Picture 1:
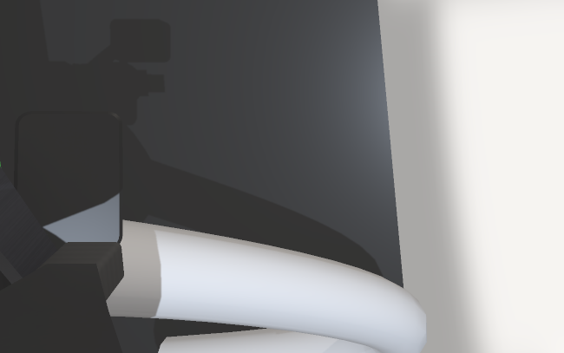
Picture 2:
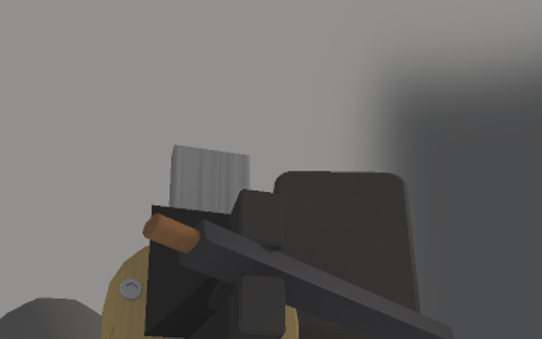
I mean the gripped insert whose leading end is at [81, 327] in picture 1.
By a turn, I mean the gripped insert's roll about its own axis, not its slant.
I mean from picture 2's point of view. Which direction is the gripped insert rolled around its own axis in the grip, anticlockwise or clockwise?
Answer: Anticlockwise
